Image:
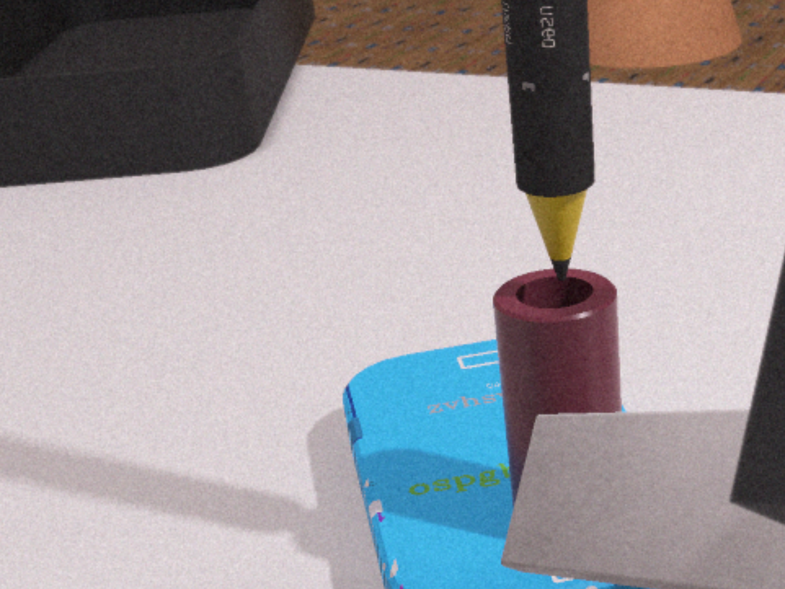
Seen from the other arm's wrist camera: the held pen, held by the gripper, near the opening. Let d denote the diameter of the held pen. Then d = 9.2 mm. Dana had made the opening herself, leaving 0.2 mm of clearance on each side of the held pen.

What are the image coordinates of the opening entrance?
(554, 292)
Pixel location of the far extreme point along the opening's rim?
(553, 276)
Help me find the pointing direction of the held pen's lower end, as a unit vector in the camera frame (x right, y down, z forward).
[0.07, 0.81, 0.59]
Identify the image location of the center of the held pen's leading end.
(561, 279)
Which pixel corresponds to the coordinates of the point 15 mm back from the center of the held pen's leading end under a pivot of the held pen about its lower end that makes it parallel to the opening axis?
(553, 157)
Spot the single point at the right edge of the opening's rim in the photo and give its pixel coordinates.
(593, 289)
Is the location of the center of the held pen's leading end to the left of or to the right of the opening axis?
right
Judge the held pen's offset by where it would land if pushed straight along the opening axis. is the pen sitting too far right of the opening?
yes
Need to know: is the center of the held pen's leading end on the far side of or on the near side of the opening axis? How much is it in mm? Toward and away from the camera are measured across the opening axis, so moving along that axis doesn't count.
1.3 mm to the near side
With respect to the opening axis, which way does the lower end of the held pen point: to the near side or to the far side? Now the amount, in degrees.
2.7° to the far side
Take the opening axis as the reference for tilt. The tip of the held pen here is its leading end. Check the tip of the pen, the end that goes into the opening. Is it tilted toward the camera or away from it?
Away from it
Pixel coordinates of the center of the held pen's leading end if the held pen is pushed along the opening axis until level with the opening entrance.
(562, 295)
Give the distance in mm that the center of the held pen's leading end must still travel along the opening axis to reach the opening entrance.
2.2 mm
